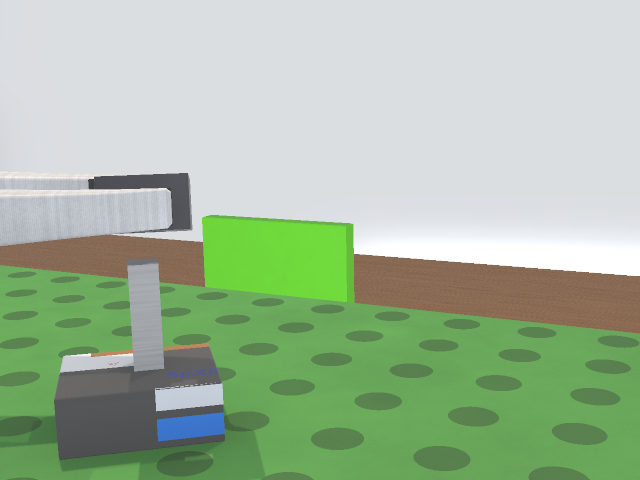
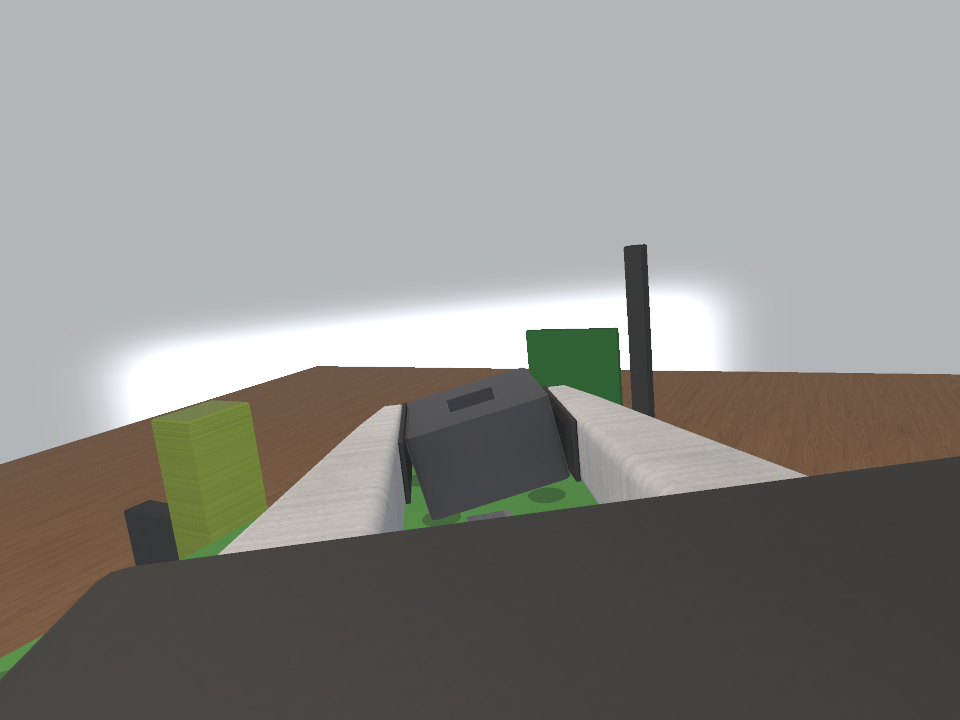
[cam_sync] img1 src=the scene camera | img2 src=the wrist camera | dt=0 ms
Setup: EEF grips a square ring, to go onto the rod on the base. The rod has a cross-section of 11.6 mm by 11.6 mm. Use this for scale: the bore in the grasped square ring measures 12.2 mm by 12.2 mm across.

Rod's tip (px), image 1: (142, 261)
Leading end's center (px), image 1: (147, 231)
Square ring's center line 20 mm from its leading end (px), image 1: (144, 180)
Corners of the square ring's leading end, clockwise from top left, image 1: (96, 233), (190, 228), (192, 230), (107, 234)
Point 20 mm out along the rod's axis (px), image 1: (139, 211)
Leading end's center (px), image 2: (493, 473)
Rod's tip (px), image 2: (492, 522)
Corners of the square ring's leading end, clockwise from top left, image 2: (429, 470), (543, 434), (571, 478), (431, 522)
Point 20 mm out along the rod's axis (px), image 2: (484, 448)
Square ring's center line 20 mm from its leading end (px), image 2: (471, 401)
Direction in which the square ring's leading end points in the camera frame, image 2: [0.28, 0.94, 0.20]
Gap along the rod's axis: 12.0 mm
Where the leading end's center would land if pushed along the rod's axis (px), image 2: (497, 517)
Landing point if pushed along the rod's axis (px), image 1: (149, 262)
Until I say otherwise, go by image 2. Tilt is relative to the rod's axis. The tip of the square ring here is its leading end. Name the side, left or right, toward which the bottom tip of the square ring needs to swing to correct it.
left
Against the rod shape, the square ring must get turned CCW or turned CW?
CCW
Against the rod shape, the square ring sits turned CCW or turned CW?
CW
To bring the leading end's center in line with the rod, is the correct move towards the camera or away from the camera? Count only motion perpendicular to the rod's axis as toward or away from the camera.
Towards
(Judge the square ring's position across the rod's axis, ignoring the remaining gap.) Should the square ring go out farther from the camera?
No
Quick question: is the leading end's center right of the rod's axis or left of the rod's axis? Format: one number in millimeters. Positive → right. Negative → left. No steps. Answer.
+1.5
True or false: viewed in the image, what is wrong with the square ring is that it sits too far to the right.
True
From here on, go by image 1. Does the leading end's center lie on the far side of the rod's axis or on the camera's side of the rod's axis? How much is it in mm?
Camera's side, 1.9 mm
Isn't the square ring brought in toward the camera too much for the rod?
Yes
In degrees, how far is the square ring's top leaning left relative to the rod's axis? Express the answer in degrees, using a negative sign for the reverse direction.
-0.6
